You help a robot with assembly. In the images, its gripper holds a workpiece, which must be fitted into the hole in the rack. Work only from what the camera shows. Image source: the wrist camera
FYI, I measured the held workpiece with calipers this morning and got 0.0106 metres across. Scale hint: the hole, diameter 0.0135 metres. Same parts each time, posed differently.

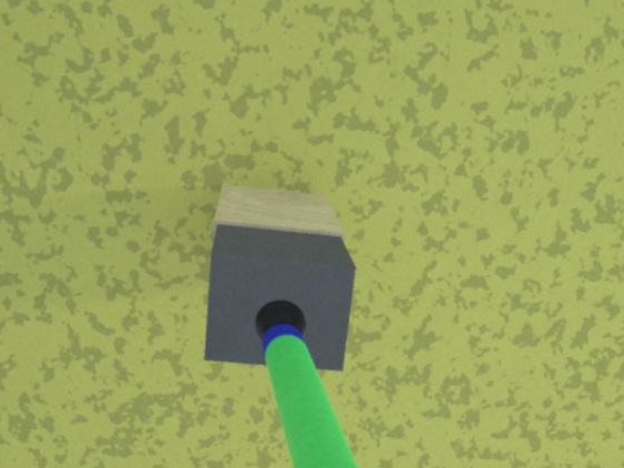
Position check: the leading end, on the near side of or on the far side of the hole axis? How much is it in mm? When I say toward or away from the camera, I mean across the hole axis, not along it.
2 mm to the far side

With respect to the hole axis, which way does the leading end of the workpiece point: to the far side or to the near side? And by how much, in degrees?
1° to the far side

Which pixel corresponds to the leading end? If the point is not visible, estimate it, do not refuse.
[282, 342]

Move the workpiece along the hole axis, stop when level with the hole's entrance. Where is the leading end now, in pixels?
[281, 331]

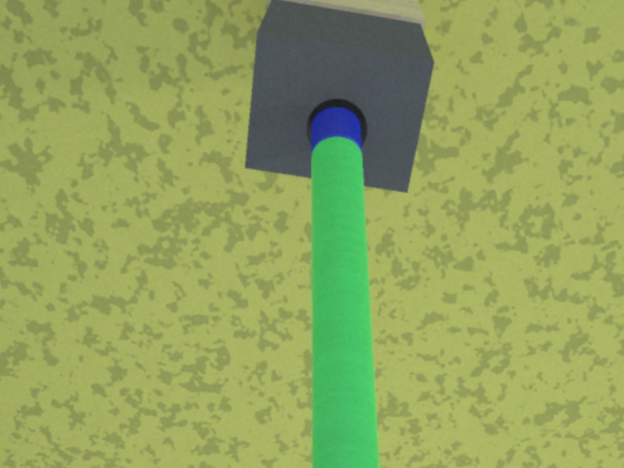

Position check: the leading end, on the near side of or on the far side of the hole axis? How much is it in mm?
2 mm to the near side

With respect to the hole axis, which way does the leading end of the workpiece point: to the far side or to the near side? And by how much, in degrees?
20° to the near side

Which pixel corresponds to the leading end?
[335, 125]

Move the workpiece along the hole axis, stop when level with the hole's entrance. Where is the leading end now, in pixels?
[336, 121]

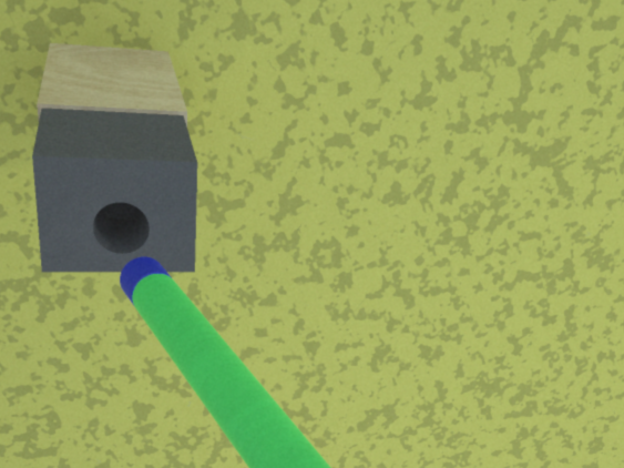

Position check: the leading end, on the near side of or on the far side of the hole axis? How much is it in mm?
4 mm to the far side

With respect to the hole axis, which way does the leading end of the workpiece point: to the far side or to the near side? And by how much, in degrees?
1° to the far side

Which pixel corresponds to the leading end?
[141, 276]

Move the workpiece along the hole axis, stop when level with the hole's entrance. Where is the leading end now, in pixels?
[137, 244]
